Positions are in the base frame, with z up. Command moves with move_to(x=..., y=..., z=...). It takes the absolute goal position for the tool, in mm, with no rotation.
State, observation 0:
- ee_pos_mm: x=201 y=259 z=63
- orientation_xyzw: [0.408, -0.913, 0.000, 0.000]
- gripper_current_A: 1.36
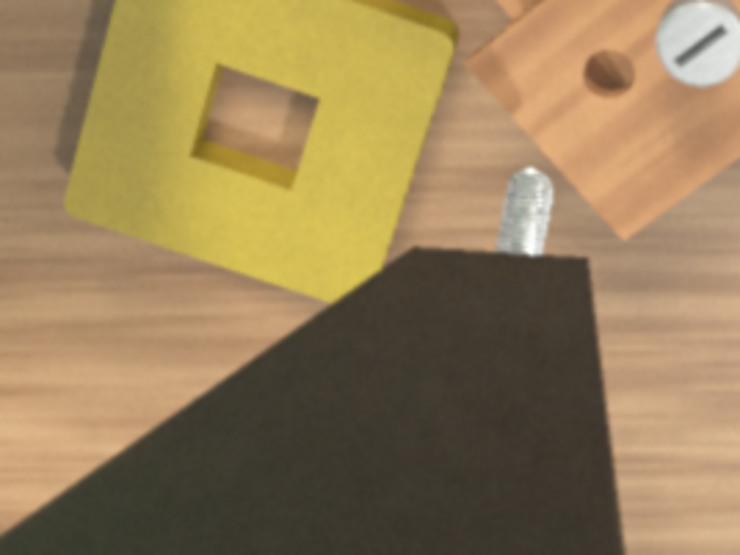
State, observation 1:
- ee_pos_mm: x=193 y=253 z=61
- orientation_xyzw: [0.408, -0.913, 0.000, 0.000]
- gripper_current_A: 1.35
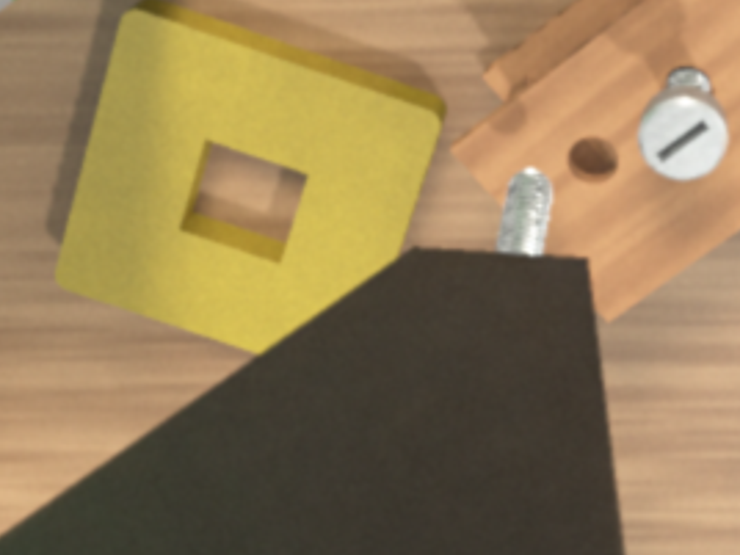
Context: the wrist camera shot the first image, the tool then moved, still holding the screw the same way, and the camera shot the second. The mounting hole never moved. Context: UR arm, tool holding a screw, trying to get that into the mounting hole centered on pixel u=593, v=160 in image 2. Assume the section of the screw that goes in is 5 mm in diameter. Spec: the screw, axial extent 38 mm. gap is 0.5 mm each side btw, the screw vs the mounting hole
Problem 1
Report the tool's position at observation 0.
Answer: x=201 y=259 z=63
